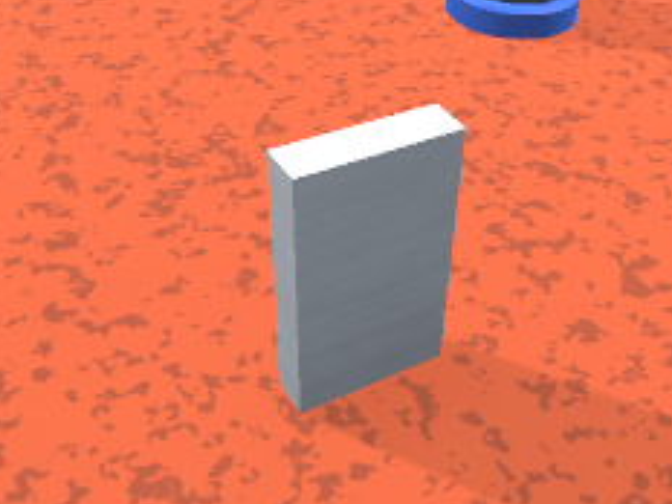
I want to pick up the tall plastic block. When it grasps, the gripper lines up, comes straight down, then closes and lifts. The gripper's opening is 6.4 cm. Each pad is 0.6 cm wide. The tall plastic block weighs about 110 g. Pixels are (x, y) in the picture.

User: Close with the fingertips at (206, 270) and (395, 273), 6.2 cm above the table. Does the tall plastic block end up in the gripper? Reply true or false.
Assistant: false
